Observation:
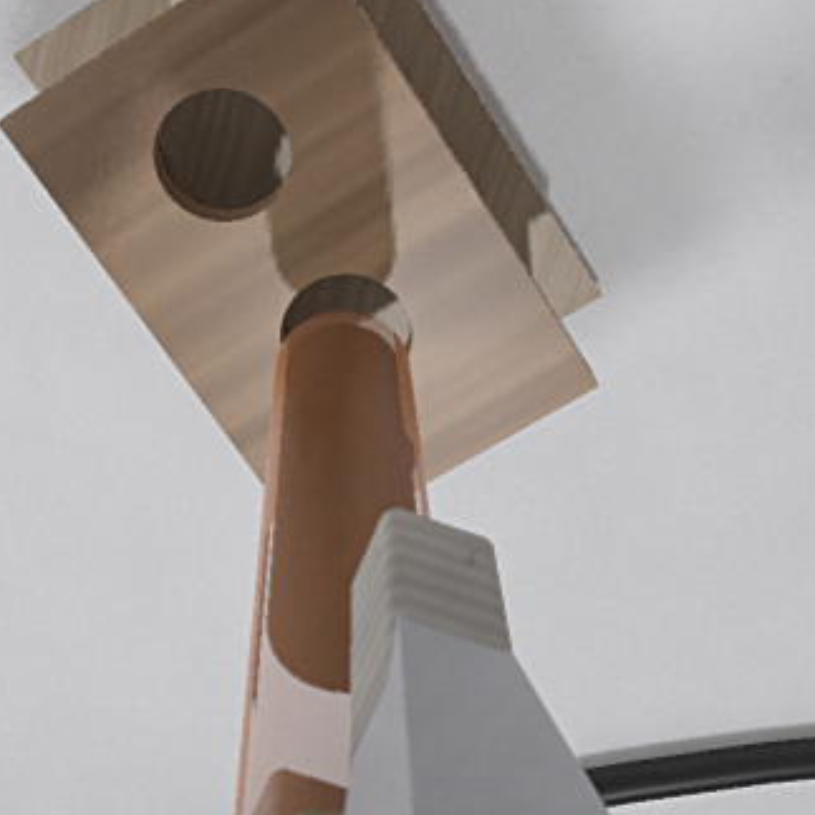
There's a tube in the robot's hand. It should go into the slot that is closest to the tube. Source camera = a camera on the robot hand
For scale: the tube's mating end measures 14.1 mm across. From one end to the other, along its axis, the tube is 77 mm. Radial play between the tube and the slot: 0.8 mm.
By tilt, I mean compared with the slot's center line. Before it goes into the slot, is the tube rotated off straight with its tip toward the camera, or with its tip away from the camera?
It's rotated with its tip toward the camera.
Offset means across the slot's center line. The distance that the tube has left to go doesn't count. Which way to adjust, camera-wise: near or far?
Far.
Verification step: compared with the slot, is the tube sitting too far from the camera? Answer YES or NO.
NO
